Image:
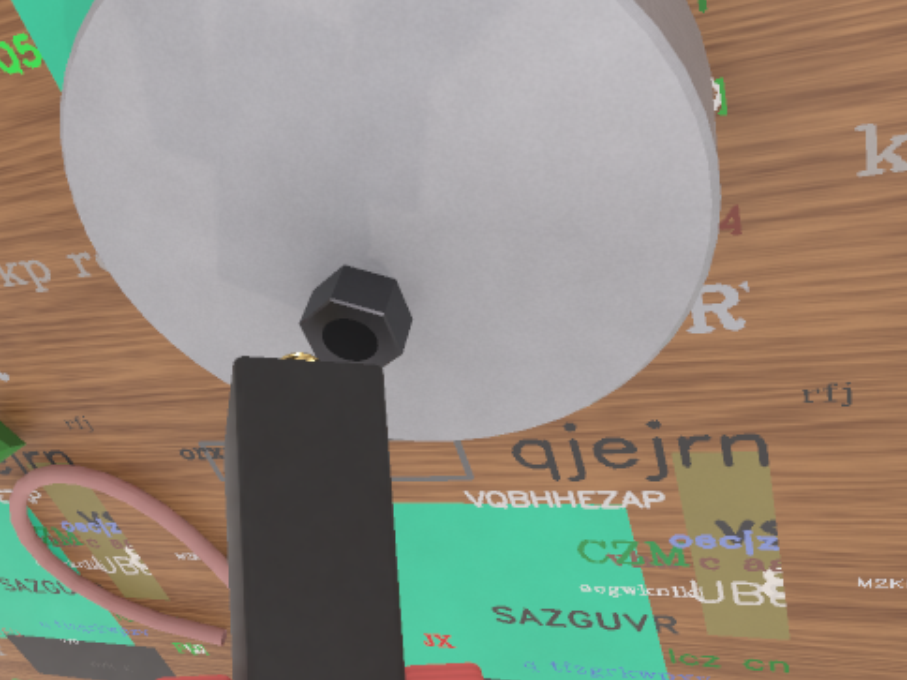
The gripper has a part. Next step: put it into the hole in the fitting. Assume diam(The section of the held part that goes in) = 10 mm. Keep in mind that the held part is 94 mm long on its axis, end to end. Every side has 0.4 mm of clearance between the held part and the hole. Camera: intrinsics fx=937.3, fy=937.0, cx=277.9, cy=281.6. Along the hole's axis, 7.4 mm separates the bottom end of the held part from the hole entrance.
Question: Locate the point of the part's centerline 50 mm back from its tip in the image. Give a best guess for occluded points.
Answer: [311, 614]
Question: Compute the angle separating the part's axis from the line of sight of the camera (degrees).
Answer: 43.8 degrees
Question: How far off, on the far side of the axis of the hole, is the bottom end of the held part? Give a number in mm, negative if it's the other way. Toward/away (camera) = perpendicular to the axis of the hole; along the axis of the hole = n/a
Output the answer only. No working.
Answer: 5
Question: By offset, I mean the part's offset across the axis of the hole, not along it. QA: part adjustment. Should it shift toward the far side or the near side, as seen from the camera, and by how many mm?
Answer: Near side, 5 mm
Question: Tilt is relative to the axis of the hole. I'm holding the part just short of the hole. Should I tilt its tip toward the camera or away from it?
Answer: Toward the camera.
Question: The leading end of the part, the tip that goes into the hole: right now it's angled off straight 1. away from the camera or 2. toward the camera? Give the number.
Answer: 1
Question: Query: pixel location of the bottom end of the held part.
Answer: [298, 370]
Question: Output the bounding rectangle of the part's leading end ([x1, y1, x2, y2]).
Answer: [272, 351, 324, 389]
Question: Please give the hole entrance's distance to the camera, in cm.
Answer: 17.5 cm
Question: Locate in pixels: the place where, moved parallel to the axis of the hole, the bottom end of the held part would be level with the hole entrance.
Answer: [309, 343]
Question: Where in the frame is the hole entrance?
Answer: [349, 340]
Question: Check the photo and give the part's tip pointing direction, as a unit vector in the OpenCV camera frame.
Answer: [-0.02, -0.62, 0.78]
